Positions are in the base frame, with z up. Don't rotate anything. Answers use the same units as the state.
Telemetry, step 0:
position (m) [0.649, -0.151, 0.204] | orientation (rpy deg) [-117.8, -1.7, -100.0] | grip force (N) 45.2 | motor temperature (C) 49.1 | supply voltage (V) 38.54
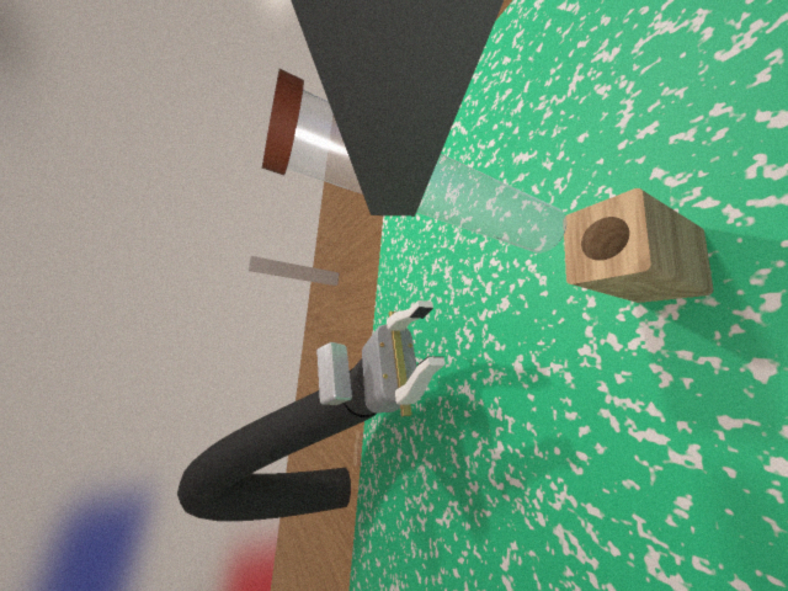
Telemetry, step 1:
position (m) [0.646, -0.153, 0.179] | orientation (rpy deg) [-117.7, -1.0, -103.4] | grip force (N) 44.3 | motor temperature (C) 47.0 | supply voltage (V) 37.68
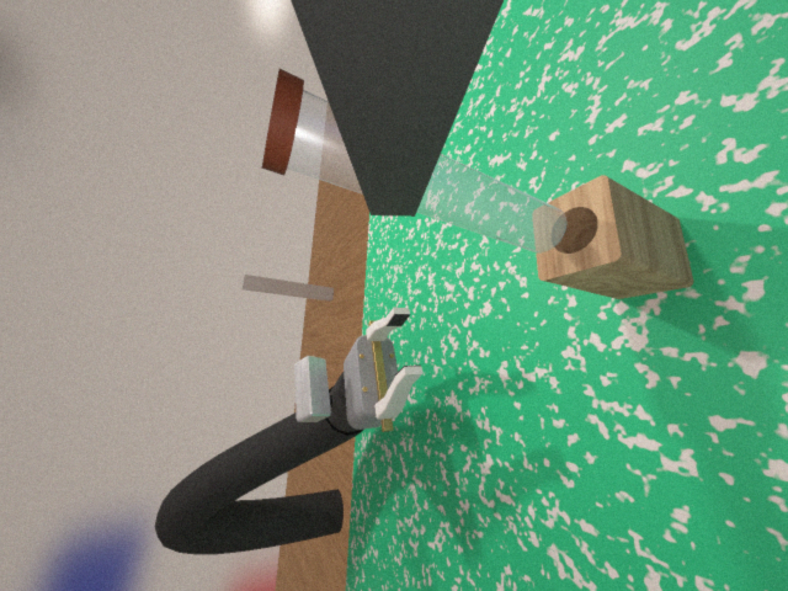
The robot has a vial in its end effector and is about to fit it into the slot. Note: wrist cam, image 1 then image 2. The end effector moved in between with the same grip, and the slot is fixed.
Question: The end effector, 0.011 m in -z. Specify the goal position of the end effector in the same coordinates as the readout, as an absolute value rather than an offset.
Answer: [0.646, -0.153, 0.168]
